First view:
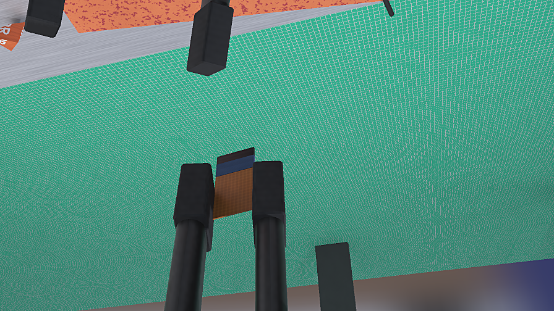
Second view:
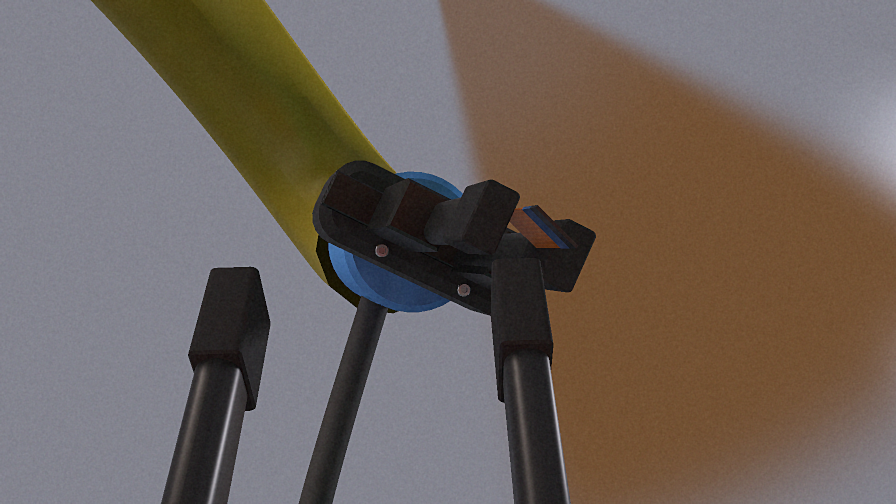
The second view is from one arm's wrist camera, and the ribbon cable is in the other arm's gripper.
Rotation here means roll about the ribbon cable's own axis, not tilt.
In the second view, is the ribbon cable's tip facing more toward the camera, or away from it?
Toward
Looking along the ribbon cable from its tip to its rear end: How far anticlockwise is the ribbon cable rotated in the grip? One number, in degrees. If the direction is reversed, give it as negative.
-18
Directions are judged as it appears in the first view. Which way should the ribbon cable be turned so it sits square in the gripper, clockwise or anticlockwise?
Clockwise
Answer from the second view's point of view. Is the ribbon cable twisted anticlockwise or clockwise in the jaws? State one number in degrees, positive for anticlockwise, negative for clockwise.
-18
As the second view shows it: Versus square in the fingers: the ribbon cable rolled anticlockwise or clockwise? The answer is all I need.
Clockwise
